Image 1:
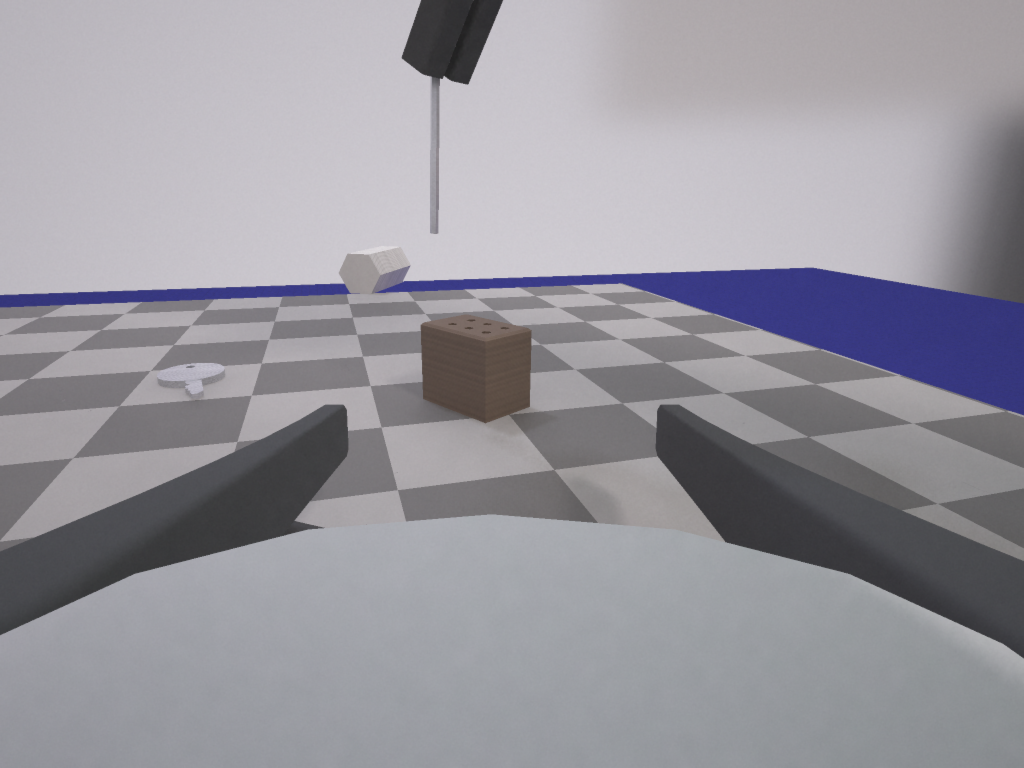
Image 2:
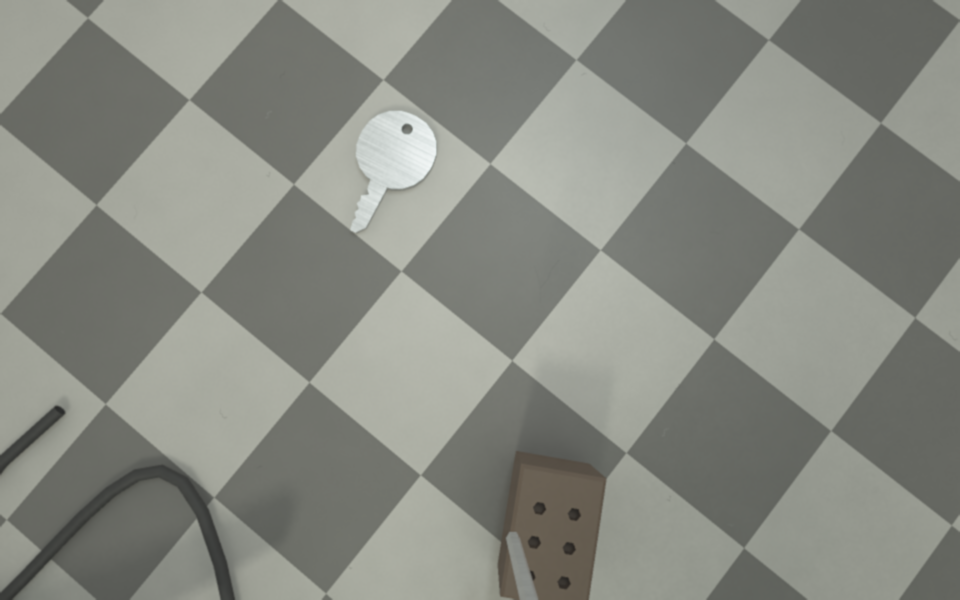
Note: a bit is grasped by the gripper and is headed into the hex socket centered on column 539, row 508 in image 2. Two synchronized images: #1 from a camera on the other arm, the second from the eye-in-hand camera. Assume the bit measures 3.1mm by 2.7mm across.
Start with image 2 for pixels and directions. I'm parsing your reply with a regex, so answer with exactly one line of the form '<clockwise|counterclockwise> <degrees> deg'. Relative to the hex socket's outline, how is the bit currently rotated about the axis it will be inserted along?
counterclockwise 9 deg
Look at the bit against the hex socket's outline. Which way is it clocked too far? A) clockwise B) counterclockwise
B
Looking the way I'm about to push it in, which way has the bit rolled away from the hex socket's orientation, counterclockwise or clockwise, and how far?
Counterclockwise, 9°.
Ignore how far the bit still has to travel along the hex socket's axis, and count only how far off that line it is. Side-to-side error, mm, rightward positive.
-9 mm
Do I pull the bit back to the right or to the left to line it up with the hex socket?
right
